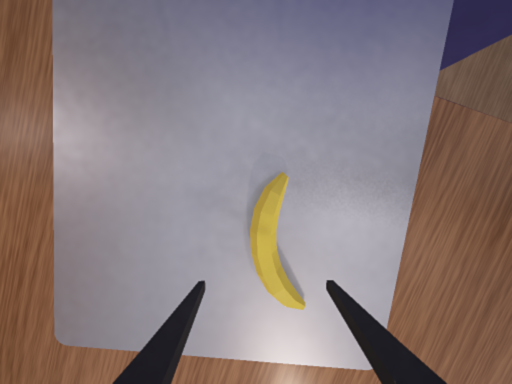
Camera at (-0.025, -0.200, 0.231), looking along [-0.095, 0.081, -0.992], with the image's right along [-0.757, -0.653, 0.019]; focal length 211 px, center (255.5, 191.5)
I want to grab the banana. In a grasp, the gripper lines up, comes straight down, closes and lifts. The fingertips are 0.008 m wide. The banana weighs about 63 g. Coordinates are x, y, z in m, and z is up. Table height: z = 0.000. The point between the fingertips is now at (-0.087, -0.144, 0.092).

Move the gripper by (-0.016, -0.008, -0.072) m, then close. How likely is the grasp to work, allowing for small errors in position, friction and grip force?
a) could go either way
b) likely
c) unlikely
a

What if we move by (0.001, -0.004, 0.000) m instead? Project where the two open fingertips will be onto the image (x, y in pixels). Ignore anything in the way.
(208, 280) and (329, 279)

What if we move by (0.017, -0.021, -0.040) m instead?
(214, 230) and (311, 229)

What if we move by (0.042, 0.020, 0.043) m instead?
(92, 312) and (267, 310)

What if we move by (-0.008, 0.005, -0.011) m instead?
(212, 287) and (324, 286)
